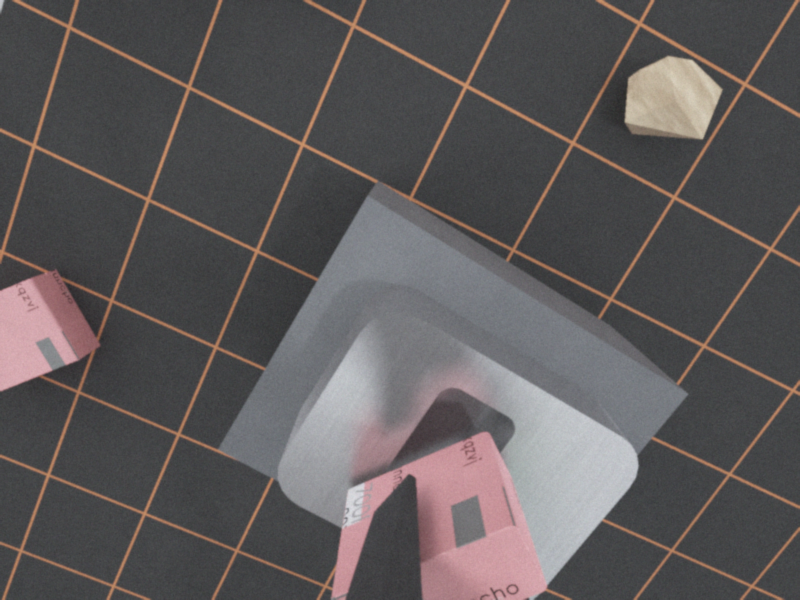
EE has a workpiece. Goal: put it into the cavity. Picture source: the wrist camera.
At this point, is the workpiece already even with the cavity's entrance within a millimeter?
no
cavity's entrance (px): (435, 471)
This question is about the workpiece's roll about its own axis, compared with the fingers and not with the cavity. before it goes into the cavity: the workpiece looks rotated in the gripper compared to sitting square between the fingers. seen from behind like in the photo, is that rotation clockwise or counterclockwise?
clockwise
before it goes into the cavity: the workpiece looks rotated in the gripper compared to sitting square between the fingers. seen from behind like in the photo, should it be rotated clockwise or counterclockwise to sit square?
counterclockwise
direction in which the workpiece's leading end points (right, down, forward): [0.01, -0.27, 0.96]
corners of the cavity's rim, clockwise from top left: (447, 381), (521, 424), (425, 552), (354, 515)
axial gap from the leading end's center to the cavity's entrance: 0.0026 m
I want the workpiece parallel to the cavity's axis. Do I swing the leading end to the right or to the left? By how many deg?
0 degrees
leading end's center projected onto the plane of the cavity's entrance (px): (429, 481)
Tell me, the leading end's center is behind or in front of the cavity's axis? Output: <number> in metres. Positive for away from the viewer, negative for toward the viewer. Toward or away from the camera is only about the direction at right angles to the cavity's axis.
0.0032
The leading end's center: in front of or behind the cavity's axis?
behind
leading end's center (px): (429, 486)
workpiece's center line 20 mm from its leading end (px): (433, 531)
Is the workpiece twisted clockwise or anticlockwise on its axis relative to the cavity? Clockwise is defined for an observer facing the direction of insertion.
clockwise
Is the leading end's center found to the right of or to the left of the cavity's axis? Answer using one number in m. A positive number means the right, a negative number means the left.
-0.0023
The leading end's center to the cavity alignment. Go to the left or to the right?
right
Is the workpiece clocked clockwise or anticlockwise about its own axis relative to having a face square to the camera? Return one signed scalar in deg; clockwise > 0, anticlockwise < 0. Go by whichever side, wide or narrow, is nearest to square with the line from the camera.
-21
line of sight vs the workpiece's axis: 35 degrees
